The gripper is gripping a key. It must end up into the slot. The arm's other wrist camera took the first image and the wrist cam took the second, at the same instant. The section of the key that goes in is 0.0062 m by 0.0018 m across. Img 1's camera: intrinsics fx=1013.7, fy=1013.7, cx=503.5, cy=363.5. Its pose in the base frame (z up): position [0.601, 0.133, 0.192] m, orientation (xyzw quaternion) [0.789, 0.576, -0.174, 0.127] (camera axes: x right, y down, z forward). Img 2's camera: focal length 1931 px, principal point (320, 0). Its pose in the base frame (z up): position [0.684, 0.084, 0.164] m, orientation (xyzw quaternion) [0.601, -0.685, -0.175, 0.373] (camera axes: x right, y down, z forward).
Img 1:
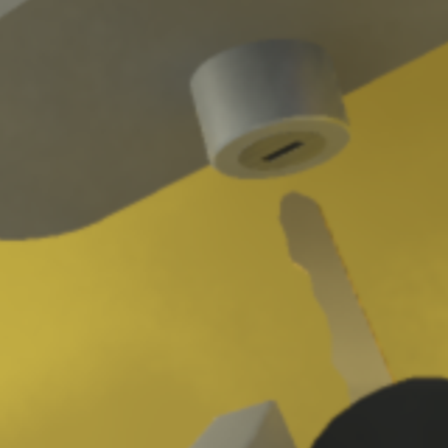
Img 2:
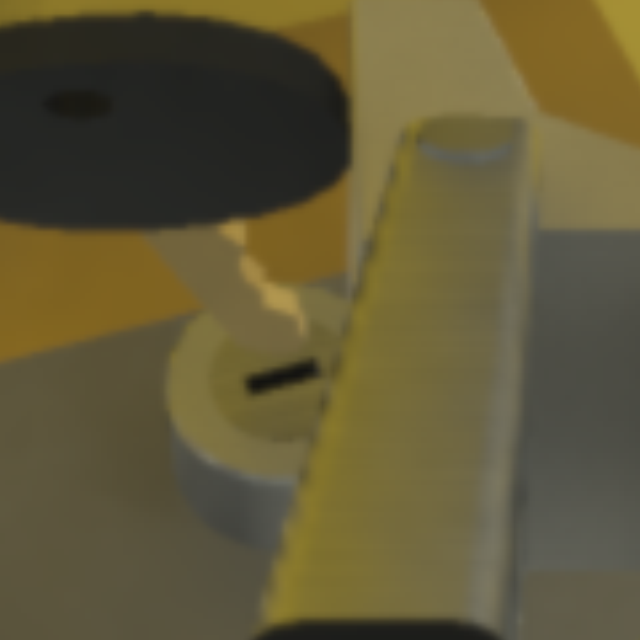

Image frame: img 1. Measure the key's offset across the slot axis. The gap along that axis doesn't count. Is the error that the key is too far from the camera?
No

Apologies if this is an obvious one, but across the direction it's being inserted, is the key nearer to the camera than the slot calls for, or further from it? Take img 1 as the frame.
nearer

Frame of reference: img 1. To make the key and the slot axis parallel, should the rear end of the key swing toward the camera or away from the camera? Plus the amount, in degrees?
Away, 21°

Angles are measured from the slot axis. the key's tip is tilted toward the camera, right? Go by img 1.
no

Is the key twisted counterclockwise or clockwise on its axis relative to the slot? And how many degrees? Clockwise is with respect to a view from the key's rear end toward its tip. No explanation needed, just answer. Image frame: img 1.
Clockwise, 18°

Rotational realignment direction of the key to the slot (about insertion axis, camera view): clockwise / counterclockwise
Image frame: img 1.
counterclockwise

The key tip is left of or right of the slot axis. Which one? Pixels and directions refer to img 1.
Left

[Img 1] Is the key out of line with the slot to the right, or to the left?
left

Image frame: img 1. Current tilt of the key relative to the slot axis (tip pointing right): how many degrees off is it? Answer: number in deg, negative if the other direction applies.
-6
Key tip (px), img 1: (290, 197)
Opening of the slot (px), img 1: (282, 151)
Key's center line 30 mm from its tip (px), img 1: (365, 379)
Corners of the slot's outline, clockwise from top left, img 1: (259, 158), (296, 140), (305, 143), (269, 161)
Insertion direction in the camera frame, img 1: [-0.28, -0.95, 0.13]
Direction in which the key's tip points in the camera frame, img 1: [-0.40, -0.80, 0.45]
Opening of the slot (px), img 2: (282, 377)
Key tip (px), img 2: (285, 342)
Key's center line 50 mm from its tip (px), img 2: (101, 107)
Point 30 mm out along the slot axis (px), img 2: (276, 145)
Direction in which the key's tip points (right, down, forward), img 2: [0.19, 0.42, 0.89]
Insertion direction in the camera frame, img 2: [0.00, 0.69, 0.72]
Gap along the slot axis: 7.0 mm
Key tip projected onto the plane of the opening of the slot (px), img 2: (286, 390)
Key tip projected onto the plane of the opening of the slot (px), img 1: (277, 149)
